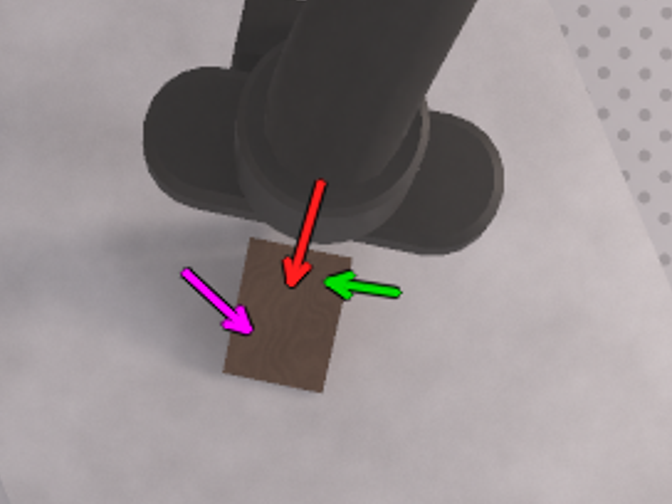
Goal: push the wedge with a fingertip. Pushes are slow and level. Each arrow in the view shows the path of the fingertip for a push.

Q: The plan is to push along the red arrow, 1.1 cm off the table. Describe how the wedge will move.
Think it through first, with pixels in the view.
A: The push goes from (320, 183) to (291, 282).
In the view, it goes mostly down.
The center of mass is at (289, 300).
The push's line passes through the center of mass.
Pushing down, through the center of mass, slides it with almost no turn.
Answer: It slides along with almost no turn.
